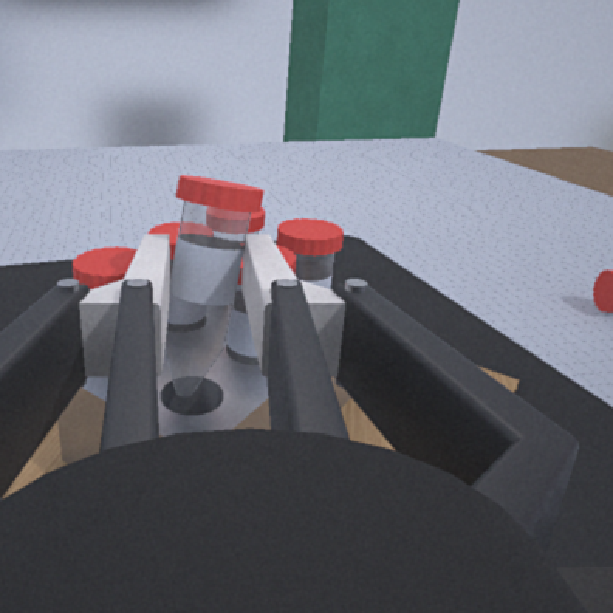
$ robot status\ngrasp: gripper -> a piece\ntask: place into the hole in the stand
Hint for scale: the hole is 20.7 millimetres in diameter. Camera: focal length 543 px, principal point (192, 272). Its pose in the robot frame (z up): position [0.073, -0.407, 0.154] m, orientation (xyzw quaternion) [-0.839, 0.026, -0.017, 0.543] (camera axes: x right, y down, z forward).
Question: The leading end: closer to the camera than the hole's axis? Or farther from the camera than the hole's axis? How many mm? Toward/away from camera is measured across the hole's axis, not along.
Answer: 2 mm closer
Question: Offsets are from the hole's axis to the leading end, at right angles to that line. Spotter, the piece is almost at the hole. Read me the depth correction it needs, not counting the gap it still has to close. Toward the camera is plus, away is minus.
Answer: -2 mm
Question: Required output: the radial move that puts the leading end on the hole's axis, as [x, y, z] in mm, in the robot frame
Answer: [2.7, 1.6, 0.0]
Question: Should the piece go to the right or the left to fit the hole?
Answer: It should go to the right.
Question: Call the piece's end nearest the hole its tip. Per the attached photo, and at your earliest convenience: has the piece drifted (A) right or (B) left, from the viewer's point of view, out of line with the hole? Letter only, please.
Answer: B
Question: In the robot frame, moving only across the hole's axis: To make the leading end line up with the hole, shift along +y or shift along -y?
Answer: +y
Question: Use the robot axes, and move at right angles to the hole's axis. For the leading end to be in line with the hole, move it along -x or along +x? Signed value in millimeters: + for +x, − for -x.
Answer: 3
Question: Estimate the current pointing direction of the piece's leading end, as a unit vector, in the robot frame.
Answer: [-0.18, -0.17, -0.97]
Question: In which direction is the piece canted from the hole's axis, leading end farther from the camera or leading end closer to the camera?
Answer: closer
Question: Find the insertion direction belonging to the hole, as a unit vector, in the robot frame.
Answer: [0.00, 0.00, -1.00]
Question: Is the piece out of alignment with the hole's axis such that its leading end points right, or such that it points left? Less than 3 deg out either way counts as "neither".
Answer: left
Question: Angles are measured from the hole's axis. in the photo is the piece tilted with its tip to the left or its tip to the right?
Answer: left
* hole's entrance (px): (191, 394)
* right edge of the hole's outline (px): (223, 394)
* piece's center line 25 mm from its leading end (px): (197, 319)
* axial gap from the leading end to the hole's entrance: 2 mm
